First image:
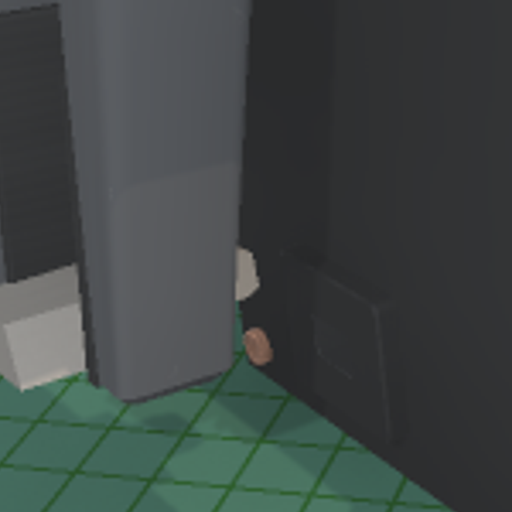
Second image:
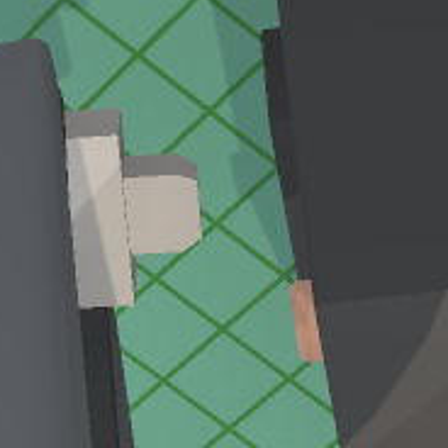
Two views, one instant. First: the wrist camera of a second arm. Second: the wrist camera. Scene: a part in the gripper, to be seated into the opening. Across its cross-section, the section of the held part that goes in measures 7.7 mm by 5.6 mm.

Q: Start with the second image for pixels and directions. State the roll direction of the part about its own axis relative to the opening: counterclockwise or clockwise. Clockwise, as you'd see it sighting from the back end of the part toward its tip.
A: counterclockwise
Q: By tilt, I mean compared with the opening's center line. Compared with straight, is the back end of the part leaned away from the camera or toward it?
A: Toward the camera
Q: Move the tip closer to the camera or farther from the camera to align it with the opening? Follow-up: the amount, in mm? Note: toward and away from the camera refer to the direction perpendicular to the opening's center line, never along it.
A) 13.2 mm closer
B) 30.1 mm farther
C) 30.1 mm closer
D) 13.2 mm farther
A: D
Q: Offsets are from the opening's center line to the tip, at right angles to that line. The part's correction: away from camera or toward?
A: Away from the camera.
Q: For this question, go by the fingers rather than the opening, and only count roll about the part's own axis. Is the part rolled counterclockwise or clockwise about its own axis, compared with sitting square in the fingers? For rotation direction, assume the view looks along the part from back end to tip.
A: counterclockwise
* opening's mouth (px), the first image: (332,346)
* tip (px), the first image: (245,265)
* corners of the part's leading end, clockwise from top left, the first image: (232,244), (251,252), (258,285), (239,277)
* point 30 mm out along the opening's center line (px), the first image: (117,436)
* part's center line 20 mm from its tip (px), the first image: (89,312)
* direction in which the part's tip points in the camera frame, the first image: [0.83, -0.30, 0.46]
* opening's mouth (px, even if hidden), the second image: (280,163)
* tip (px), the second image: (199,200)
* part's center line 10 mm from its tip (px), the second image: (95,206)
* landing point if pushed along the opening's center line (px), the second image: (279,190)
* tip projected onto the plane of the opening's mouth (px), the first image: (299,245)
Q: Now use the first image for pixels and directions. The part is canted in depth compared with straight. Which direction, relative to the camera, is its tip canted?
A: Toward the camera
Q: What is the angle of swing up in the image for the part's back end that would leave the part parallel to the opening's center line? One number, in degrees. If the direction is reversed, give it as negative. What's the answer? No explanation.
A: -4
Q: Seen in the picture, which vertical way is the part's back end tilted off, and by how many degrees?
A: Up, 4°
